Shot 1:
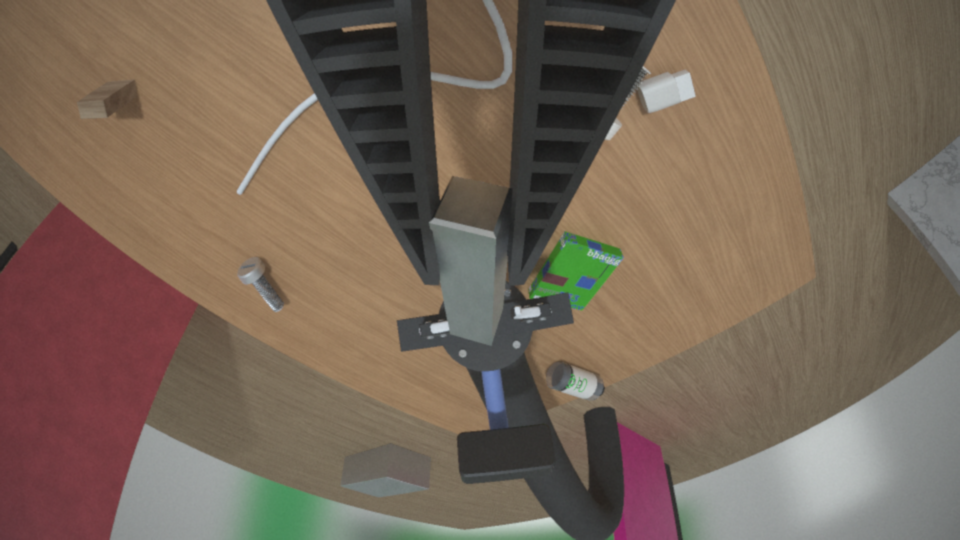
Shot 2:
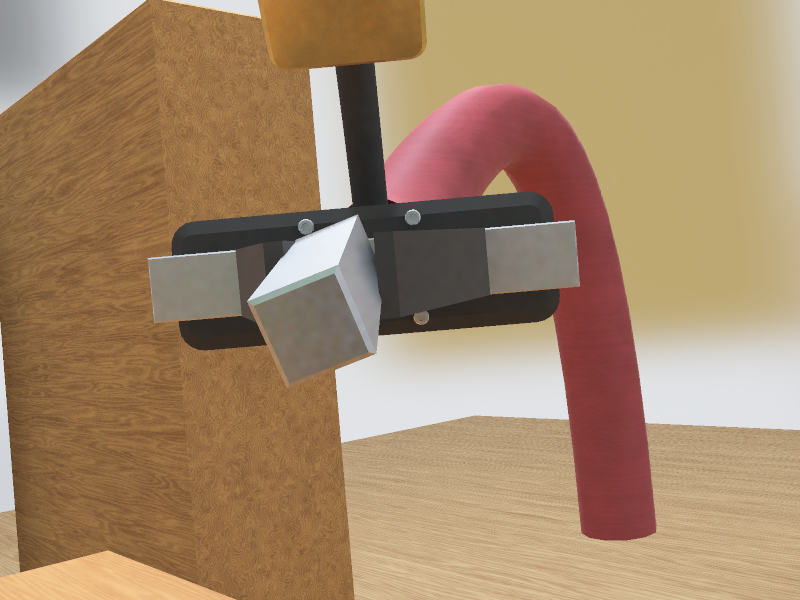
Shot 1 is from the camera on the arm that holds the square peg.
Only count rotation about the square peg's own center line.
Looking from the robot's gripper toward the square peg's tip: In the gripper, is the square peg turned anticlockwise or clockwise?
Clockwise
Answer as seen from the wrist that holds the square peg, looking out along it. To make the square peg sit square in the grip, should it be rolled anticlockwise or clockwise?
Anticlockwise
